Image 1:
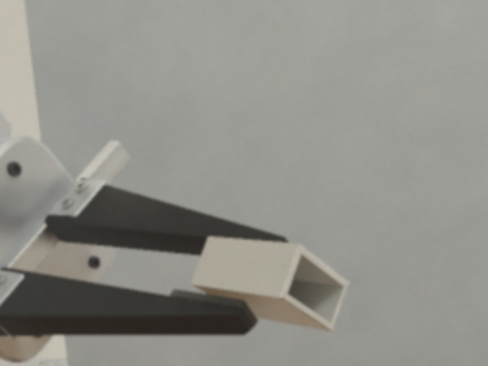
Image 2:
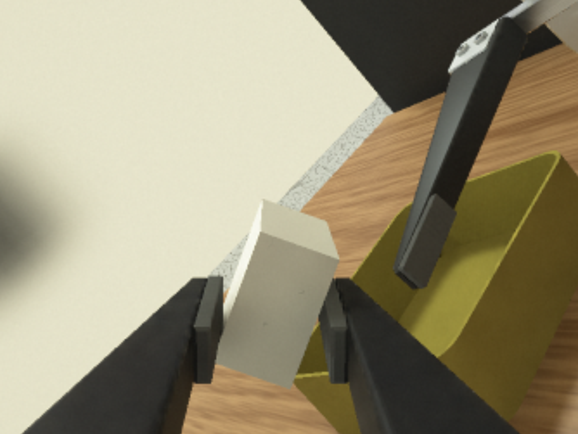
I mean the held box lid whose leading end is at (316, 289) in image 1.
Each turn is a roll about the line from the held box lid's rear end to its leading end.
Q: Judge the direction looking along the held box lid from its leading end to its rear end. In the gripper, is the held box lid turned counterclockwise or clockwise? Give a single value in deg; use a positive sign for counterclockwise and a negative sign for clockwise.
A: +20

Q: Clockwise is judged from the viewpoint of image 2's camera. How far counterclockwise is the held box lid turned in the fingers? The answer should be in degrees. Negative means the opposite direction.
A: -20
